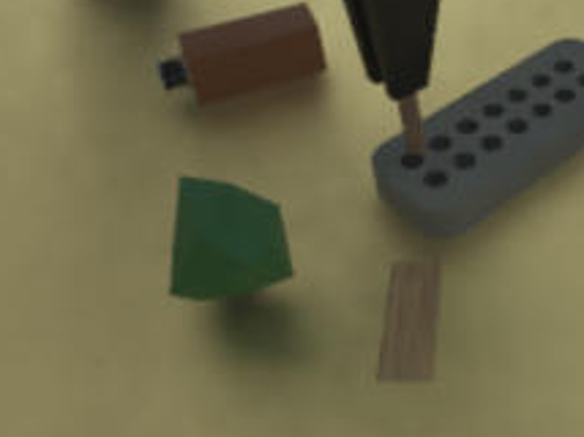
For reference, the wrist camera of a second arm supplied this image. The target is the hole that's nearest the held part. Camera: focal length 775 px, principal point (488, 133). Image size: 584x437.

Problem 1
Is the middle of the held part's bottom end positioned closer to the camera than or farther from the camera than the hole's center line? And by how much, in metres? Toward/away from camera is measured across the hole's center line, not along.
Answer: farther, 0.002 m
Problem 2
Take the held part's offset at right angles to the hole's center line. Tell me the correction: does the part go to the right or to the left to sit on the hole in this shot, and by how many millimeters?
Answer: To the left, 3 millimeters
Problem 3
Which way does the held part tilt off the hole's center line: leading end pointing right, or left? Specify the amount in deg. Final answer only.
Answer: right, 4 deg
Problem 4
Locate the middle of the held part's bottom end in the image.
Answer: (417, 148)
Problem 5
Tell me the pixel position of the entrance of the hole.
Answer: (412, 160)
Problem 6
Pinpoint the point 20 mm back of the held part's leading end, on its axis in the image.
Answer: (407, 101)
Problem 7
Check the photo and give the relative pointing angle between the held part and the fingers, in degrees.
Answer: 8 deg
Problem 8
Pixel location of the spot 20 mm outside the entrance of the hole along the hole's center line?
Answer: (406, 117)
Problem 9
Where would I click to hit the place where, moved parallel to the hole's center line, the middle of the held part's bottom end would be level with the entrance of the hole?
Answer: (418, 155)
